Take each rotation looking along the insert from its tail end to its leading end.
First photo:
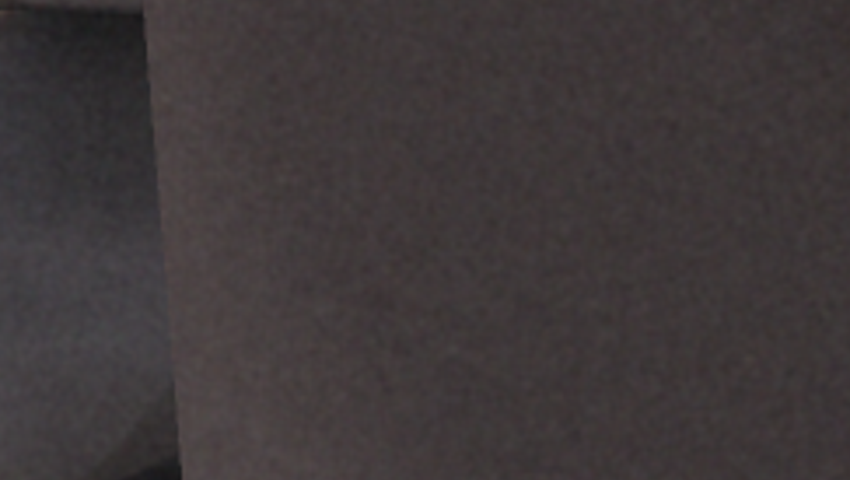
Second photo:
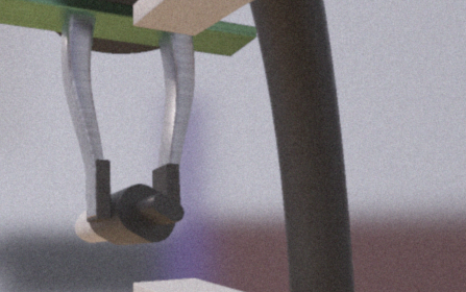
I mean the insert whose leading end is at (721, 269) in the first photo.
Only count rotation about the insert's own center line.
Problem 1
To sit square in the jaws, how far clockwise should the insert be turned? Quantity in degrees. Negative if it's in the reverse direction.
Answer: 28
